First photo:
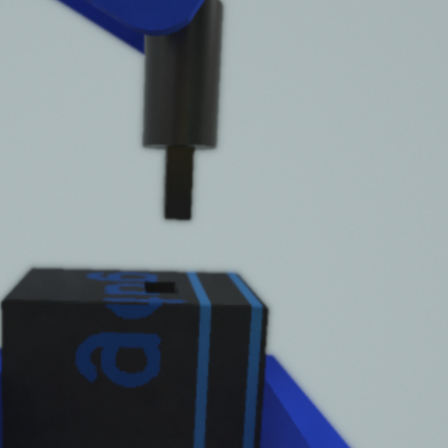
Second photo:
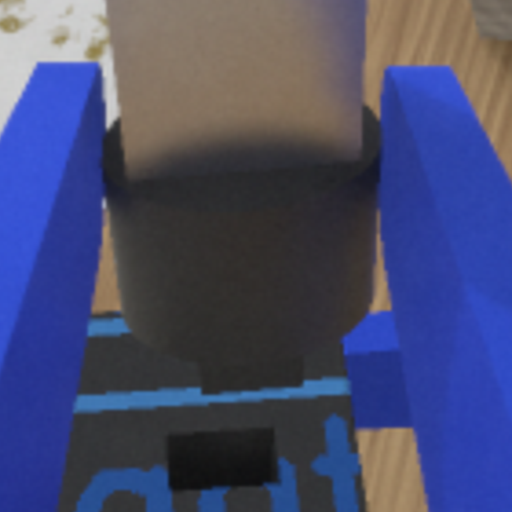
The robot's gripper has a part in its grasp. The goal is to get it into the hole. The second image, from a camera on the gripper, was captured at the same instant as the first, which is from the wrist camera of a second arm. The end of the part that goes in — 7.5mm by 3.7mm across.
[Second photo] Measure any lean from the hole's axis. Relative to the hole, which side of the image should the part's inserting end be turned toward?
Left
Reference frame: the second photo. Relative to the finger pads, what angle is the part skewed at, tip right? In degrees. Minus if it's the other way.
2
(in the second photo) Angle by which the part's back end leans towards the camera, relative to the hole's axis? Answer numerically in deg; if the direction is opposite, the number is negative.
0
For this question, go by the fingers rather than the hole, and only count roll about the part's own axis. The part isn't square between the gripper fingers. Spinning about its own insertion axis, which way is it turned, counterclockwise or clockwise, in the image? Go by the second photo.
counterclockwise
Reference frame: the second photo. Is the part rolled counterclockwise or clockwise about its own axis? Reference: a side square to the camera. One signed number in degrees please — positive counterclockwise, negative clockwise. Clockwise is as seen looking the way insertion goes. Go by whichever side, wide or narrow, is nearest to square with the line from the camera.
3
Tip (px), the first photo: (176, 219)
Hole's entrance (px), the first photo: (160, 287)
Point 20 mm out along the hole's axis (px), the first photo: (165, 146)
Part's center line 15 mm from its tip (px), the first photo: (180, 108)
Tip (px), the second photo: (250, 369)
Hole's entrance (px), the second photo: (222, 459)
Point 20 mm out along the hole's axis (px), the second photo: (225, 320)
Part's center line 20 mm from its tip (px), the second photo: (243, 212)
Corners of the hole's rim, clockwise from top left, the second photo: (165, 434), (274, 426), (281, 484), (169, 492)
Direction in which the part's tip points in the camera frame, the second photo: [0.04, 0.71, 0.71]
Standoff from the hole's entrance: 10.1 mm
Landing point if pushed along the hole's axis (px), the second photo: (247, 436)
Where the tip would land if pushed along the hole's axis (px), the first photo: (173, 290)
